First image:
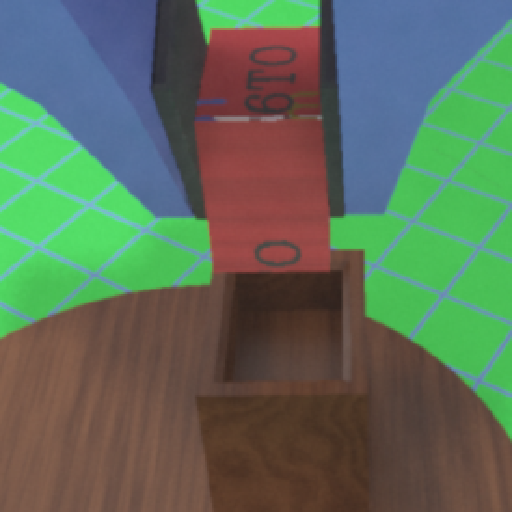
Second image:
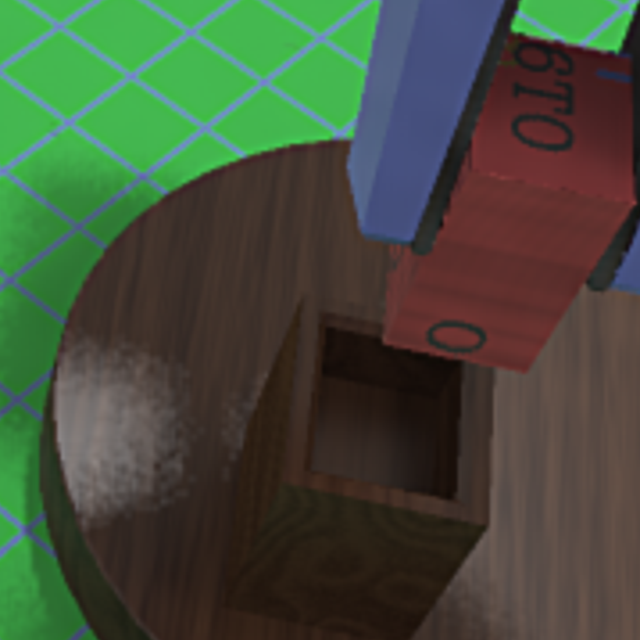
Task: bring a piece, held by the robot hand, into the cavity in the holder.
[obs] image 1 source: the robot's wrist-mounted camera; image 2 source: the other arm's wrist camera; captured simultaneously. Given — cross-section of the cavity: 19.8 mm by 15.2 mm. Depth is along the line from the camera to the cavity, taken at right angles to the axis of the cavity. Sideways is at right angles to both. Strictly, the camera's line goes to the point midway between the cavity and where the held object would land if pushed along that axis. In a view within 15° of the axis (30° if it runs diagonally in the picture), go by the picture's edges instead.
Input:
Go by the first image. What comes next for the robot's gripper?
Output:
It's lined up and straight, so push it straight in.
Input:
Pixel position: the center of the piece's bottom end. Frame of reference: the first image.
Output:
(275, 219)
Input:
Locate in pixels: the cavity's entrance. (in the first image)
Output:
(285, 317)
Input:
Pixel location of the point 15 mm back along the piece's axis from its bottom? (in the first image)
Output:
(268, 122)
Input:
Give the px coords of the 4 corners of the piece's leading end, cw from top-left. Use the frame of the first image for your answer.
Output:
(226, 173), (331, 172), (329, 271), (213, 272)
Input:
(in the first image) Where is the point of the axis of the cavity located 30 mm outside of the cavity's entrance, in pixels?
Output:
(272, 139)
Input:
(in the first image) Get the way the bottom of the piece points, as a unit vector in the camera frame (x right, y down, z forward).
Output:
[0.02, 0.79, 0.61]
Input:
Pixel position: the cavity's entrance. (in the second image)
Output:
(392, 404)
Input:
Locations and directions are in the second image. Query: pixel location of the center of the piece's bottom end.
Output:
(457, 286)
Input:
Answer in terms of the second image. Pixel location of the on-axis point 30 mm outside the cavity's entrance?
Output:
(502, 200)
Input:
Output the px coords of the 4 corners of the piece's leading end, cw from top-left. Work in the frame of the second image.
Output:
(393, 204), (529, 232), (526, 374), (382, 344)
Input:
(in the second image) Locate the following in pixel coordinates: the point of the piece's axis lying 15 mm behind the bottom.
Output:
(519, 172)
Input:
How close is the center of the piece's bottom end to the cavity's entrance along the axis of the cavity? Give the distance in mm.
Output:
18 mm
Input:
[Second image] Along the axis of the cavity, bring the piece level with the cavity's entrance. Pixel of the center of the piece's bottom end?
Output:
(396, 401)
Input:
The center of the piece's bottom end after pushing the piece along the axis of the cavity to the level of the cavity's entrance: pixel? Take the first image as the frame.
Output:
(283, 320)
